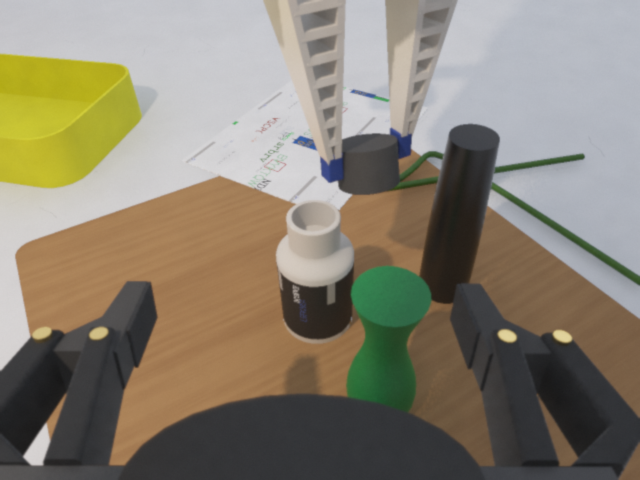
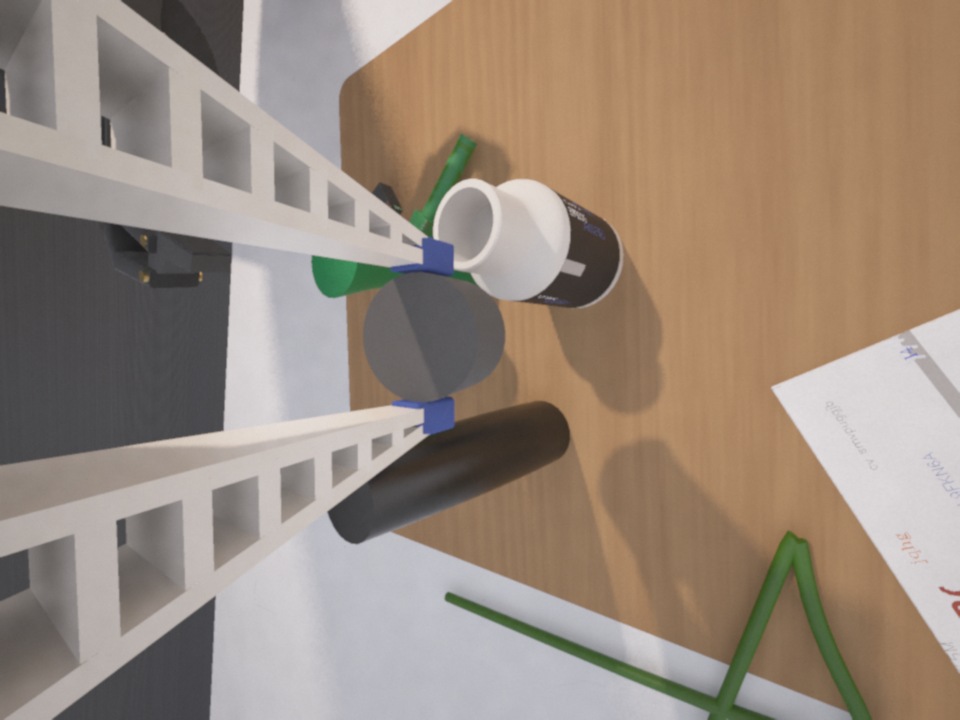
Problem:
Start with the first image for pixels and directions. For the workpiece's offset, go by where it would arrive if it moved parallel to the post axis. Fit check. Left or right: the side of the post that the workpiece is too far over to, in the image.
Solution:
Right
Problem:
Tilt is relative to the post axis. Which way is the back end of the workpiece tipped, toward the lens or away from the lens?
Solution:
Away from the lens
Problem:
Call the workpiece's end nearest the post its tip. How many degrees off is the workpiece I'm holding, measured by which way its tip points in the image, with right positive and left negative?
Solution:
6.8°
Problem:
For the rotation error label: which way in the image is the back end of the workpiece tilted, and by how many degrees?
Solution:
Left, 6.8°
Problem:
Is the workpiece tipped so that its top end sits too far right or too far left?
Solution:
left
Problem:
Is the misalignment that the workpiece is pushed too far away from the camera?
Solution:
Yes
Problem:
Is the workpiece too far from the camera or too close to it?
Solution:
Too far from the camera, by 18.4 mm.
